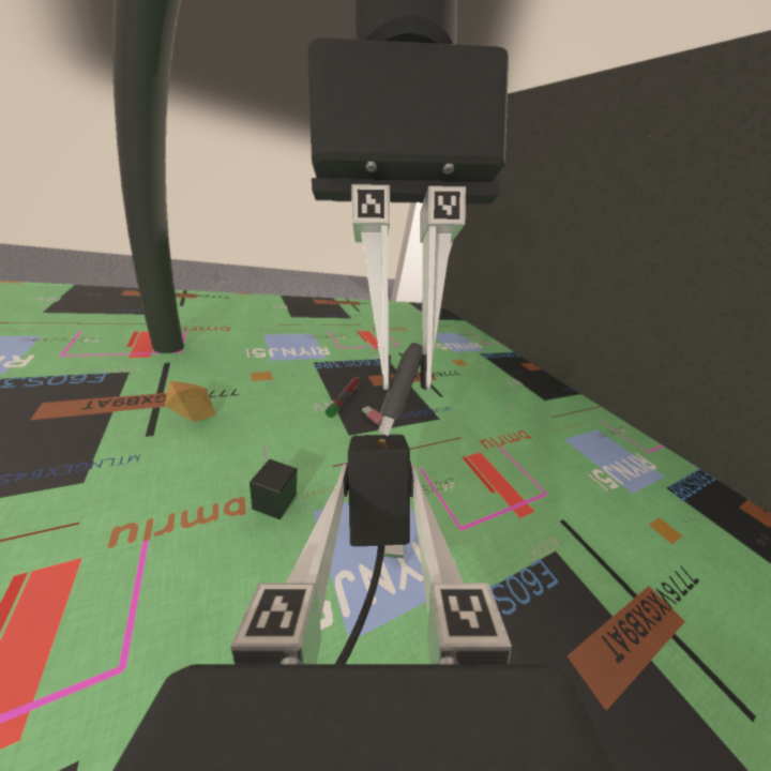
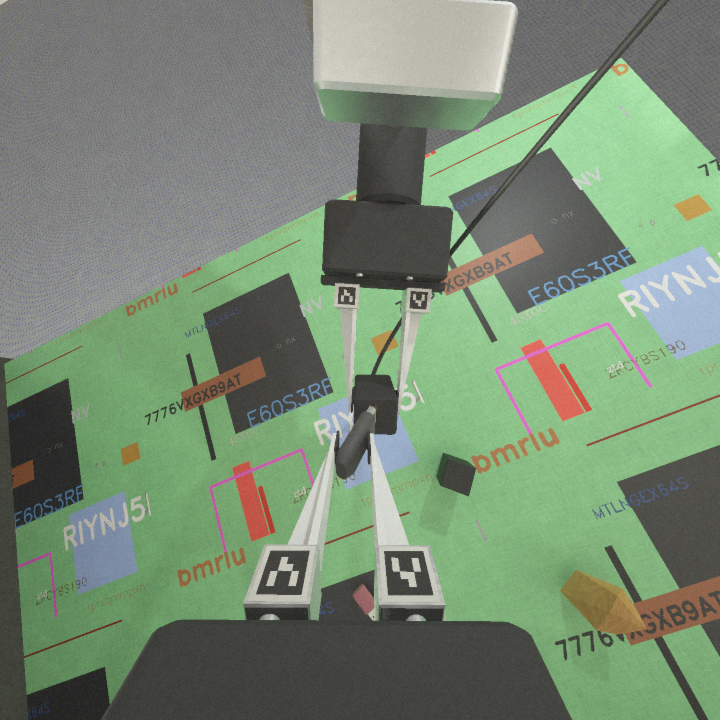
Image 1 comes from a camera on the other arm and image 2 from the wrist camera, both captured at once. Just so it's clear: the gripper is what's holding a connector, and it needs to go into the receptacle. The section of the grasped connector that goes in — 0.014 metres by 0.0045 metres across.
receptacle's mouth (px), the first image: x=381, y=443
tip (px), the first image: x=382, y=433
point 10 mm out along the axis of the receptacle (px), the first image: x=380, y=425
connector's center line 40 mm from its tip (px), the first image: x=409, y=362
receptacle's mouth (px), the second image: x=373, y=413
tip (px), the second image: x=373, y=414
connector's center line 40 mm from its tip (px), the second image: x=348, y=457
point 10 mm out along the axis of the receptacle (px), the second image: x=374, y=420
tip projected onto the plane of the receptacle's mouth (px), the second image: x=372, y=410
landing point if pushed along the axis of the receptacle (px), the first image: x=382, y=444
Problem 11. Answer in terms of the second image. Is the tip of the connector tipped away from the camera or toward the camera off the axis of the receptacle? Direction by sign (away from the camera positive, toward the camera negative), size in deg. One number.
-9
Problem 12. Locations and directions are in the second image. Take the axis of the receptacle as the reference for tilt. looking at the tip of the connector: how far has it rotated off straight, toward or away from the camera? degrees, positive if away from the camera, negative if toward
-9°
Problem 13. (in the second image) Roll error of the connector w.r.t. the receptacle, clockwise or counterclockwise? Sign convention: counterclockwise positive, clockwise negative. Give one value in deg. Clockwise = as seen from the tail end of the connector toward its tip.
0
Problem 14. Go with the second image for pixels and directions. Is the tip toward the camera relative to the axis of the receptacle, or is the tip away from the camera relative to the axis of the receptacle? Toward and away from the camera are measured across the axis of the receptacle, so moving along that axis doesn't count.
toward
